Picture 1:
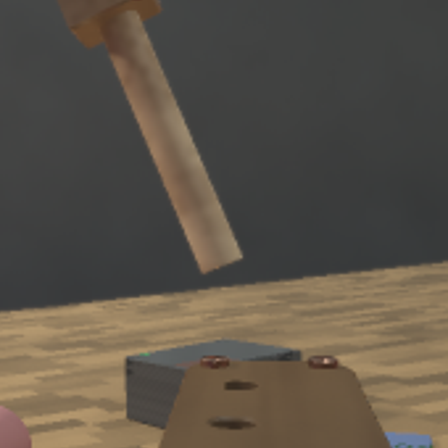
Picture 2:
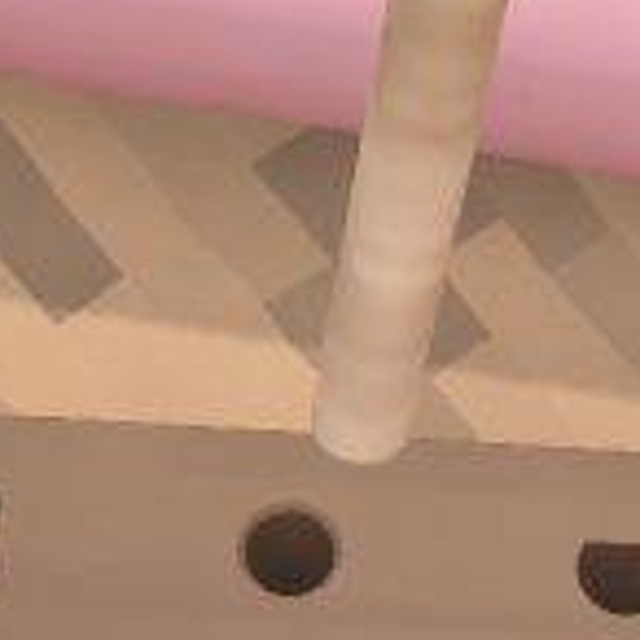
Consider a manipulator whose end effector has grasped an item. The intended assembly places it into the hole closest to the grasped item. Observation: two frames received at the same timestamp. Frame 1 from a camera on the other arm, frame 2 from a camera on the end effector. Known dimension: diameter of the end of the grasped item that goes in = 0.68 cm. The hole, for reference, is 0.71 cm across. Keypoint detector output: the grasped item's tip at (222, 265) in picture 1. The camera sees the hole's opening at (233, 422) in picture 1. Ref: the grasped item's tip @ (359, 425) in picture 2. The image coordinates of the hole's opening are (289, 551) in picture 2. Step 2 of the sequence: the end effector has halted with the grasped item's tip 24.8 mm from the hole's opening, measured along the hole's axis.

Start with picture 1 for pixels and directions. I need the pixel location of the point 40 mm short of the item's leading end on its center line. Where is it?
(128, 45)
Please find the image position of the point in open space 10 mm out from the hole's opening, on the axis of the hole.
(231, 361)
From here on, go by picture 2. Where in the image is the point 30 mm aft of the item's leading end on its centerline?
(429, 87)
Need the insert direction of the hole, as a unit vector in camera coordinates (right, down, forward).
[-0.09, 0.31, 0.95]
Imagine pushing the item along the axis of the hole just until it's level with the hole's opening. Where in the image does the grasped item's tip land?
(348, 540)
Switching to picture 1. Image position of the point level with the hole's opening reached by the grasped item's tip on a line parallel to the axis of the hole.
(226, 414)
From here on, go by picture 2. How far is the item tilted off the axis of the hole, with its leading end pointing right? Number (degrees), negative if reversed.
-5
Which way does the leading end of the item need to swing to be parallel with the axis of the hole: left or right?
right
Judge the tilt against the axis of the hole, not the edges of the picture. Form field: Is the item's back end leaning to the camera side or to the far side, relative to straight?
The back end leans 21° to the far side.
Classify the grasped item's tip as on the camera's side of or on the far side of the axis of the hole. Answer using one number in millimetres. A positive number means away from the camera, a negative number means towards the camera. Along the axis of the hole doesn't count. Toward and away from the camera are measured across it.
+1
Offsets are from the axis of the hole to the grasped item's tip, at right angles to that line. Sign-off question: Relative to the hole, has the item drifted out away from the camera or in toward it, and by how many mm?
Out away from the camera, 1 mm
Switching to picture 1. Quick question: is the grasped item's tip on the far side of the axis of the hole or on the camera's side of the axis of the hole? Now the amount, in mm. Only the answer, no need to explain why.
far side, 5 mm
